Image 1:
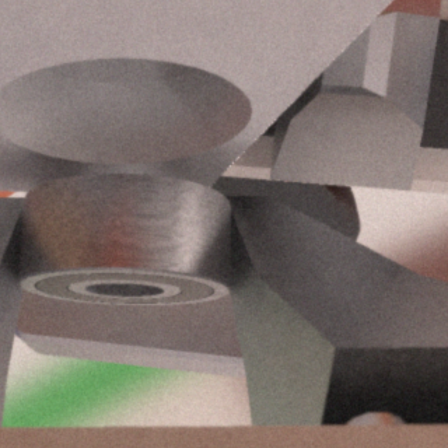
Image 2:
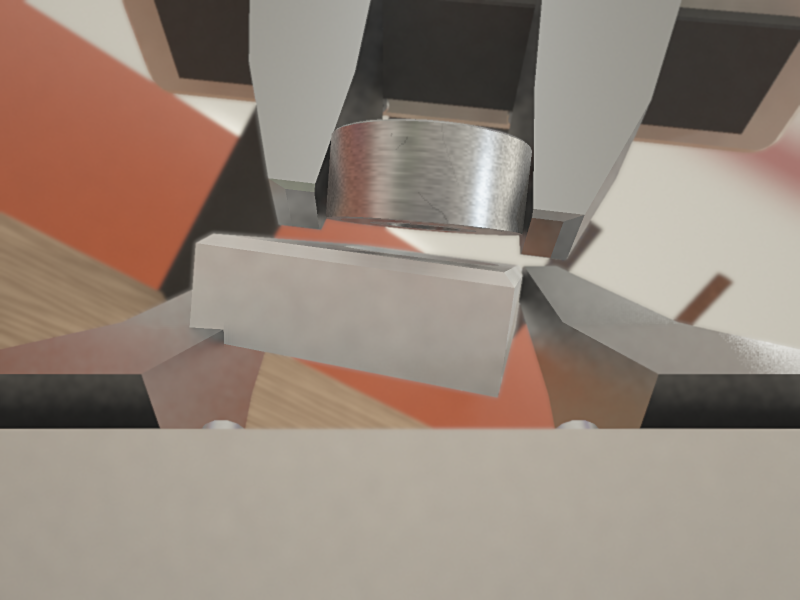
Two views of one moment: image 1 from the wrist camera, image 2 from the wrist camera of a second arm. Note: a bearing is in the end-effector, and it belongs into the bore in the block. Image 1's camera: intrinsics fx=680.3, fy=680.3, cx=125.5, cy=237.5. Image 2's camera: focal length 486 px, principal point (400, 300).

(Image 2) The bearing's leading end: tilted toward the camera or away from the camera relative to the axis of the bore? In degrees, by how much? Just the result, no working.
1 deg toward
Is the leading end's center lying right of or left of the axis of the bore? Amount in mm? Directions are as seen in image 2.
0 mm
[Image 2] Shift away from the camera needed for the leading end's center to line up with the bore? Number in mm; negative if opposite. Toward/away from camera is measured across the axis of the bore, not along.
21
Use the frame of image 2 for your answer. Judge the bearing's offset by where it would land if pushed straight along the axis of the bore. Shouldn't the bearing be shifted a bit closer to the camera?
No
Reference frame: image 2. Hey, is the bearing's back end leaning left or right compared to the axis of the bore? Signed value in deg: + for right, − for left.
-2
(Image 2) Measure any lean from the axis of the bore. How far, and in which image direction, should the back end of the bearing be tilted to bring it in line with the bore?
2° to the right
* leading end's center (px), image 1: (127, 207)
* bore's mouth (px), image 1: (120, 120)
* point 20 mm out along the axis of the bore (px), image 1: (121, 286)
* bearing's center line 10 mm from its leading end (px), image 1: (125, 274)
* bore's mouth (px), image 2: (421, 255)
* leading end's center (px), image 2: (423, 227)
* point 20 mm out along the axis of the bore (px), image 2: (434, 152)
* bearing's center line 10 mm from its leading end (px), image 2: (429, 161)
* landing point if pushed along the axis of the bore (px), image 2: (419, 258)
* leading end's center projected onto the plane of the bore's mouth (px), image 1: (127, 175)
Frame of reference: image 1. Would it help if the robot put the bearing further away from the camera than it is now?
No
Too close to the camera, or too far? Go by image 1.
Too far.
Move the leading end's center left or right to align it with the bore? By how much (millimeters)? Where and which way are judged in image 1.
1 mm left
